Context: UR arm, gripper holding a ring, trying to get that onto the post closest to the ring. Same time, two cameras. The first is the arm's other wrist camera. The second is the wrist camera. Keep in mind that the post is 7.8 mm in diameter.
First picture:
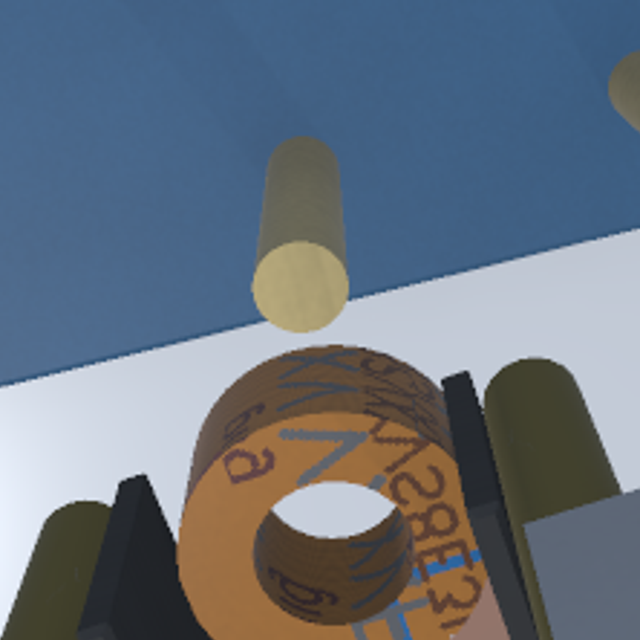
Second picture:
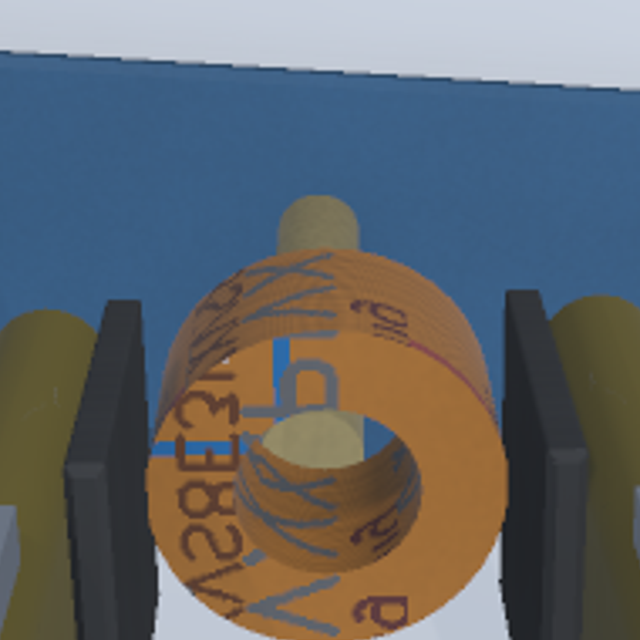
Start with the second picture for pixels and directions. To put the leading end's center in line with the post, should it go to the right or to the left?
left

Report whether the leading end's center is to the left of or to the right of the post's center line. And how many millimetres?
0.9 mm right

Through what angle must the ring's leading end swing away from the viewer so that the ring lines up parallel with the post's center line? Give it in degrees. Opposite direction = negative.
-2

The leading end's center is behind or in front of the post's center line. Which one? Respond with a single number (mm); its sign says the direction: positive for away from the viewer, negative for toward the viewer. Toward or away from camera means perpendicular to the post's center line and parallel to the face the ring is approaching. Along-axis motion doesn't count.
-11.6

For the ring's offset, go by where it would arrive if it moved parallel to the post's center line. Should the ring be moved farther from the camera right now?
Yes
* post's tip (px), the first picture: (300, 287)
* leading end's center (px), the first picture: (333, 473)
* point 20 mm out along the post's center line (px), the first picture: (298, 382)
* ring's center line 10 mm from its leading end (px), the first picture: (334, 542)
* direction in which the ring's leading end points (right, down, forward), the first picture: [-0.04, -0.33, 0.94]
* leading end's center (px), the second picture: (325, 395)
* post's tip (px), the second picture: (311, 457)
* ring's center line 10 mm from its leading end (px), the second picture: (327, 477)
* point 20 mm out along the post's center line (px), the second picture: (306, 634)
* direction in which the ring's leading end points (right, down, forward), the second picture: [-0.04, -0.33, 0.94]
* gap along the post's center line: 10.5 mm
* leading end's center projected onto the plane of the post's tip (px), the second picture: (327, 318)
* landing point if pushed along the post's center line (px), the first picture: (331, 417)

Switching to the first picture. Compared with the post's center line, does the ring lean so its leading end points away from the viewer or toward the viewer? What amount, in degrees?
2 degrees toward

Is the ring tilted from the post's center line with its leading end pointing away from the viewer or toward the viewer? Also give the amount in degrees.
2 degrees toward

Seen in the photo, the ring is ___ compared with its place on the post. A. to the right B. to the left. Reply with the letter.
A

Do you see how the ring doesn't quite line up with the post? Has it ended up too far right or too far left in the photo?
It's ended up too far right.
